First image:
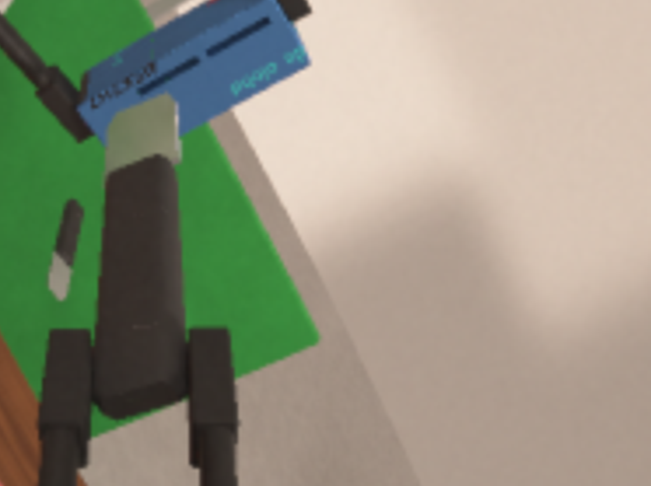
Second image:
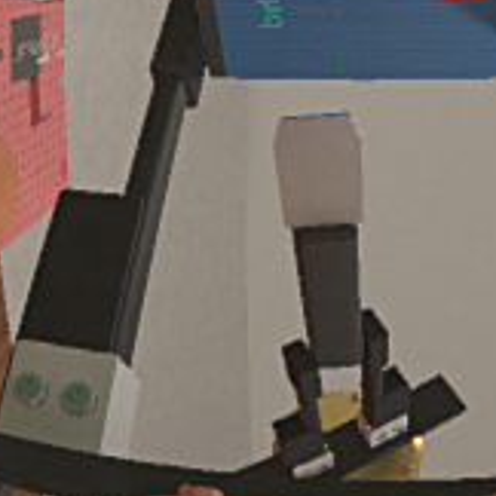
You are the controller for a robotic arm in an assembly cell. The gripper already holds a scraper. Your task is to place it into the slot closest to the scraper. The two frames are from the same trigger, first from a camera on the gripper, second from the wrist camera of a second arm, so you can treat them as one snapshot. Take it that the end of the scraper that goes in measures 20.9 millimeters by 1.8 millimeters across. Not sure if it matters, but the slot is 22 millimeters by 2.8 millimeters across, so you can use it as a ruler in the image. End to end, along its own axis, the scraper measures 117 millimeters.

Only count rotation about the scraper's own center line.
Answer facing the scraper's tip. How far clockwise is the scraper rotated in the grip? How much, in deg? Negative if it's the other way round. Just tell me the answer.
23

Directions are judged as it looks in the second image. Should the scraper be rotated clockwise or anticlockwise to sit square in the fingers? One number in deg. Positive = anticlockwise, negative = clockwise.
23
